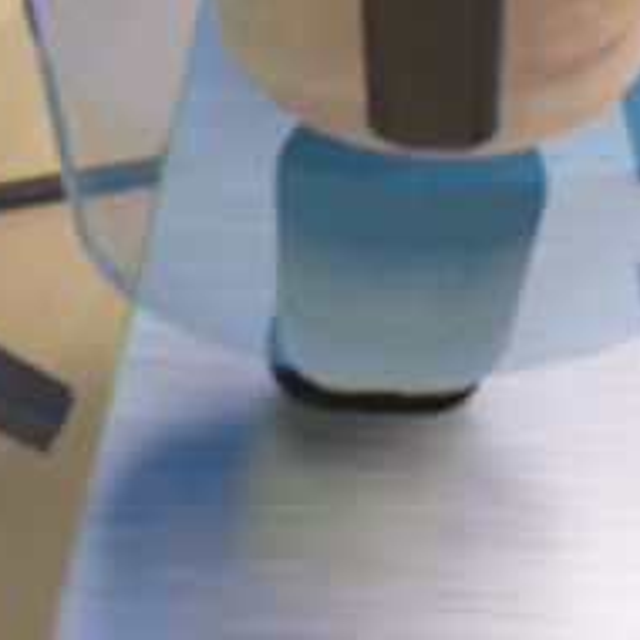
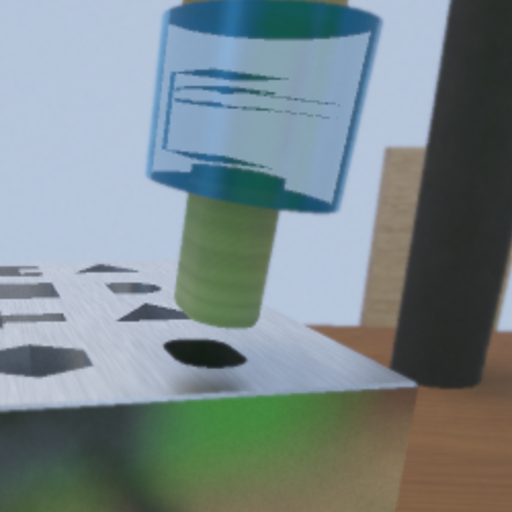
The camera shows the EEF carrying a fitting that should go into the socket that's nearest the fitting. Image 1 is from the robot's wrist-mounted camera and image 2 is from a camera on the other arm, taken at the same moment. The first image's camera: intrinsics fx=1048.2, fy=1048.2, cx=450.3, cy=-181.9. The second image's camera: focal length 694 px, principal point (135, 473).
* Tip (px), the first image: (394, 322)
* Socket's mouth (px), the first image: (377, 345)
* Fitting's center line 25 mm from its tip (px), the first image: (411, 180)
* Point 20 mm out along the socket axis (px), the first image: (403, 230)
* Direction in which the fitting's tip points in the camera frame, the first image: [-0.09, 0.79, 0.61]
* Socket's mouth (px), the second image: (203, 352)
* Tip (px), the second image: (214, 312)
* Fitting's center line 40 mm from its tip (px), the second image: (251, 85)
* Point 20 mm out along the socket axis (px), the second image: (209, 249)
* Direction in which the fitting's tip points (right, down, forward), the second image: [-0.11, 0.88, 0.46]
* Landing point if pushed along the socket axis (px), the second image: (211, 350)
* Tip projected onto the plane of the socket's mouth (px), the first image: (384, 364)
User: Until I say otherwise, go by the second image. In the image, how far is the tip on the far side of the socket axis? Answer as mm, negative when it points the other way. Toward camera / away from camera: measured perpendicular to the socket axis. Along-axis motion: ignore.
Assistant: +1.4
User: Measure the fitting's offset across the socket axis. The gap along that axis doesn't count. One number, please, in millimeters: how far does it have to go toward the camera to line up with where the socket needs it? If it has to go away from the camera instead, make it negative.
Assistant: +1.4 mm
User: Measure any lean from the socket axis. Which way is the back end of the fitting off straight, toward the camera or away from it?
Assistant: Toward the camera, by 2.5°.
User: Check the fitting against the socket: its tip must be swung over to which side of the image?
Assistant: Right
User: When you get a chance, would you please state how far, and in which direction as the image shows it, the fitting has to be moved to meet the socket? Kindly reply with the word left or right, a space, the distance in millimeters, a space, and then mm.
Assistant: left 1.7 mm
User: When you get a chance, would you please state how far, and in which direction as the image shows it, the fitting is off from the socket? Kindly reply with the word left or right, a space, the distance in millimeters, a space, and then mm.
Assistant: right 1.7 mm
